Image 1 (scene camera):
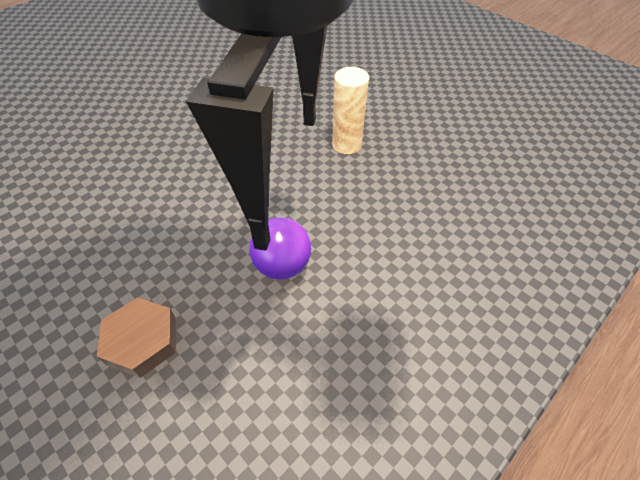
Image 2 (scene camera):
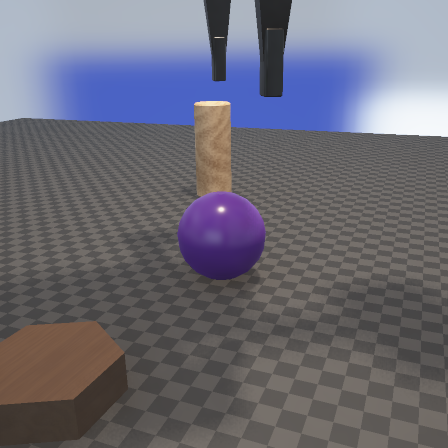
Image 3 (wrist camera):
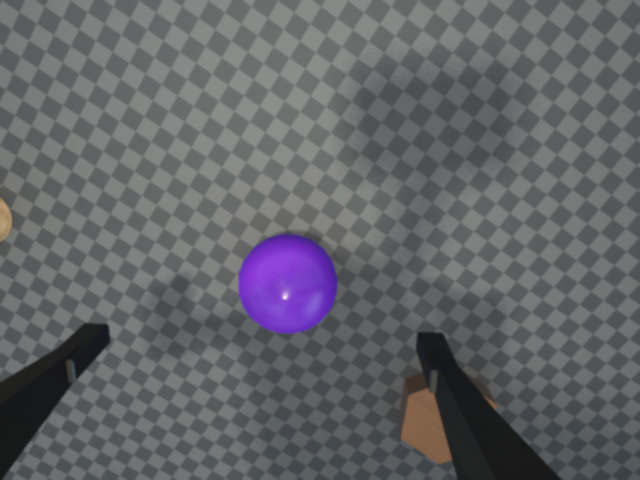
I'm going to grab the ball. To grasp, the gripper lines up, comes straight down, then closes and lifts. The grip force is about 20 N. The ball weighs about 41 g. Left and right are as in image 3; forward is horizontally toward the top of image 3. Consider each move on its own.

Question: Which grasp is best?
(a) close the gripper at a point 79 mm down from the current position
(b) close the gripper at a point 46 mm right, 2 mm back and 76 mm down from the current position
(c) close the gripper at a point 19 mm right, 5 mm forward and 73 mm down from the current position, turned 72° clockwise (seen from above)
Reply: (a)

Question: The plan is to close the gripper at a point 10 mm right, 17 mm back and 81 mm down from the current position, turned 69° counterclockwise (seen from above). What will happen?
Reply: It's held firmly, and lifts cleanly.

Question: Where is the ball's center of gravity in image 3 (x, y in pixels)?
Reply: (288, 283)

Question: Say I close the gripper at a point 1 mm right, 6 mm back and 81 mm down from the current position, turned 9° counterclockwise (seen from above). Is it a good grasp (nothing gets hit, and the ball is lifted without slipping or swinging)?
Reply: Yes.

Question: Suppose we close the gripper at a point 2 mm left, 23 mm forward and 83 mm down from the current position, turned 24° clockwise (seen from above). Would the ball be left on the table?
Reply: Yes

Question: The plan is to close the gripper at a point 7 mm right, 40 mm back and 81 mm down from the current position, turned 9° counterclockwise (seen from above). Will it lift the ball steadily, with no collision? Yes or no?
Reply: No

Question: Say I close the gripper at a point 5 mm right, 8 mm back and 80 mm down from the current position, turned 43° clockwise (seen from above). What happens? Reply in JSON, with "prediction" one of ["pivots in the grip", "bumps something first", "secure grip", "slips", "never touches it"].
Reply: {"prediction": "secure grip"}

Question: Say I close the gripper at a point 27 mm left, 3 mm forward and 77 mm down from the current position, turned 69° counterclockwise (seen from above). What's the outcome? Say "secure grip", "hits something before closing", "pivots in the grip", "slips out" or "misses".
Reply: misses

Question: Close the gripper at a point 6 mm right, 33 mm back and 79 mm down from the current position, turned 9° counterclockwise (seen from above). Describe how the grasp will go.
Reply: It slips out as the fingers close.

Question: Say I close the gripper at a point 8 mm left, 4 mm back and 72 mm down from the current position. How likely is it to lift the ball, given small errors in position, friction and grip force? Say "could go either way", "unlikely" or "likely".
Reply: could go either way
